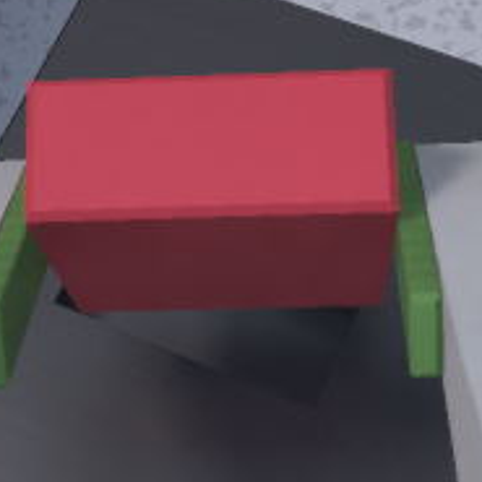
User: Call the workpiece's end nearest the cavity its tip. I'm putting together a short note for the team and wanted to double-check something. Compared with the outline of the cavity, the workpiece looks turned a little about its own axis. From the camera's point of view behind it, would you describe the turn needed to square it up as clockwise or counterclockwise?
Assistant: Clockwise
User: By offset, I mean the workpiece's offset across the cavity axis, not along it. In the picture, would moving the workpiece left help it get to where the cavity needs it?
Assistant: Yes
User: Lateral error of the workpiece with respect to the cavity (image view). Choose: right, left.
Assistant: Right
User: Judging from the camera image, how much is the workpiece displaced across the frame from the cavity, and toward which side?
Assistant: 2.9 mm toward the right
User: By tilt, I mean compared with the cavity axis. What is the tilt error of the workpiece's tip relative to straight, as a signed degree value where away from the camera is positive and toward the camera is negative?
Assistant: +8°
